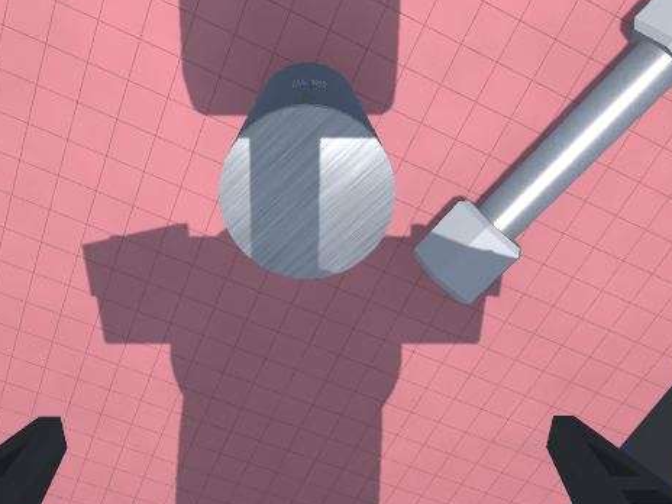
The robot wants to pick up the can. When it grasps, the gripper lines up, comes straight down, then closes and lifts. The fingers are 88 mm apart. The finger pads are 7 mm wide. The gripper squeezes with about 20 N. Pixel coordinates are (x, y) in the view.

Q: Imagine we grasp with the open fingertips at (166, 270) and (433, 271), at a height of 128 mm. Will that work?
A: No.
